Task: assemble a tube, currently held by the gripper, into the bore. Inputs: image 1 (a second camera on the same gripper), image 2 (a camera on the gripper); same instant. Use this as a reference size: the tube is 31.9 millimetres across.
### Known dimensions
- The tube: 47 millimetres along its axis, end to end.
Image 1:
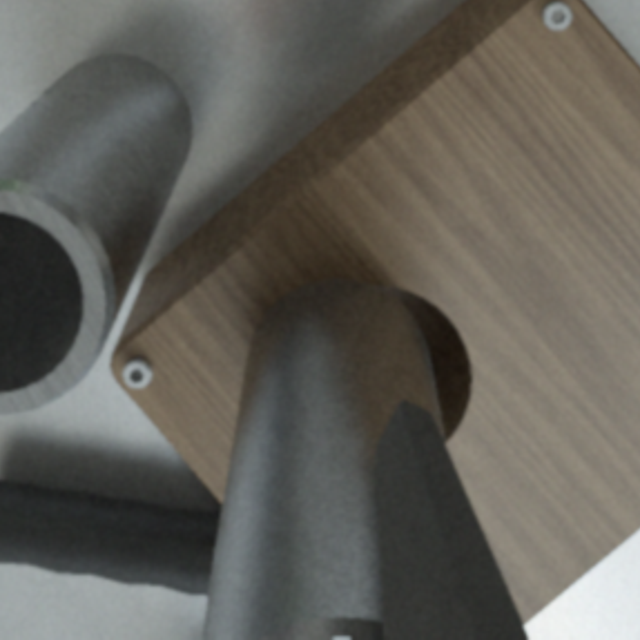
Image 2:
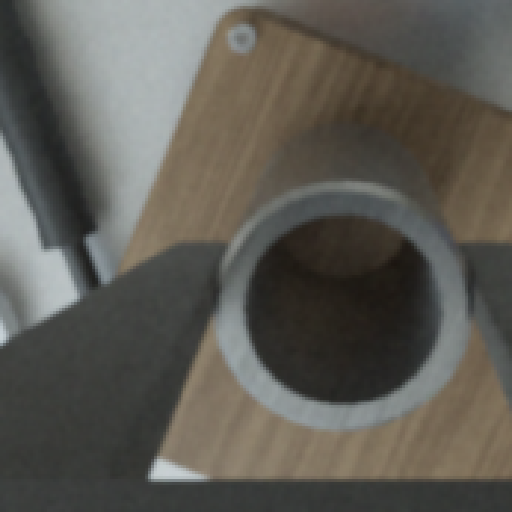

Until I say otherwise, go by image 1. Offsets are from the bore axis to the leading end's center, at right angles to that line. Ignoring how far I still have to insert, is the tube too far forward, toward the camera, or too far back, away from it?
It's too far forward.
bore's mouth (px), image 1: (377, 379)
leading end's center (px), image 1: (337, 370)
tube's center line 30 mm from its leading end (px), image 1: (340, 577)
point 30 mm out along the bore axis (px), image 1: (394, 583)
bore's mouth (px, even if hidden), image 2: (342, 250)
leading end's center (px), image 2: (343, 210)
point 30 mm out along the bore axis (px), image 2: (341, 312)
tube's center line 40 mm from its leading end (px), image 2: (343, 290)
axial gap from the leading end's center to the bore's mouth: 0.26 cm
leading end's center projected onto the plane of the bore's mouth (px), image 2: (343, 207)
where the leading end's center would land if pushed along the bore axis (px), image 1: (337, 357)
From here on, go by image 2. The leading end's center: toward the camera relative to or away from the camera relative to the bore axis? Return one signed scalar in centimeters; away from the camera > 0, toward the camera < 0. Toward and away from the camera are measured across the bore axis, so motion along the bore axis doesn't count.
-0.80
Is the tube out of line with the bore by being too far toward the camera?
Yes
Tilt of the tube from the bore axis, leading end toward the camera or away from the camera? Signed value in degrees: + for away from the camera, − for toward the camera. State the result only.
0
